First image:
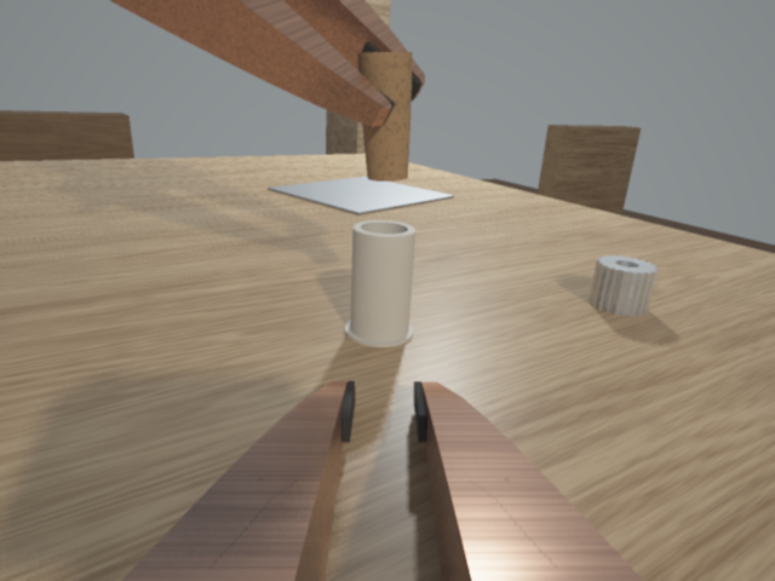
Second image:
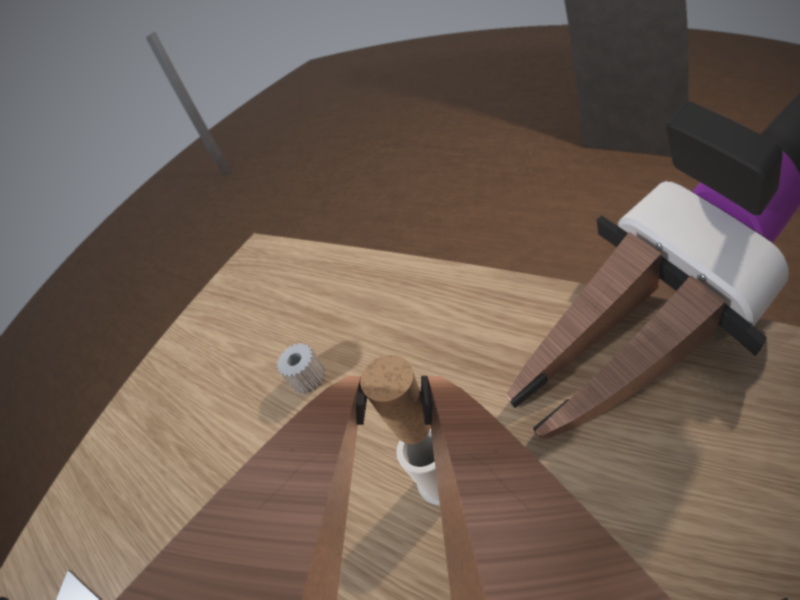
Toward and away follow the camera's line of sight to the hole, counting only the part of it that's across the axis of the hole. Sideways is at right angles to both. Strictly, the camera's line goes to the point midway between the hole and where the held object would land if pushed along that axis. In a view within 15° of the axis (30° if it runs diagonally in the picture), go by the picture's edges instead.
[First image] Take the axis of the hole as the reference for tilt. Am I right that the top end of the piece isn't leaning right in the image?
Yes
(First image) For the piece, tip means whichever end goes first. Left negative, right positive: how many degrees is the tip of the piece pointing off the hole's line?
4°
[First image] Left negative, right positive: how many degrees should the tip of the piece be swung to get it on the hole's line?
-4°
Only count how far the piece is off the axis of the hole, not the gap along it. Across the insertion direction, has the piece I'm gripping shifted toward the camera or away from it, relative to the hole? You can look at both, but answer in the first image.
It has shifted toward the camera.
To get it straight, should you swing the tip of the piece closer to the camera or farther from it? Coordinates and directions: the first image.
closer
